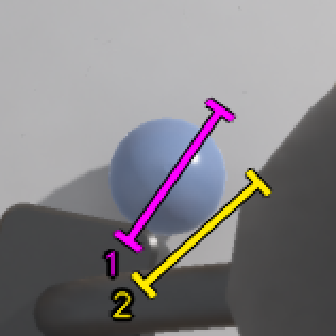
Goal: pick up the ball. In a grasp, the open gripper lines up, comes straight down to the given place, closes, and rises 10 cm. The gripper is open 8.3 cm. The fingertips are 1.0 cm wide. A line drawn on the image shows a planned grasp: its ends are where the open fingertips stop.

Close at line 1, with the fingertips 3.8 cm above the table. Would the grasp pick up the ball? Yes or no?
Yes
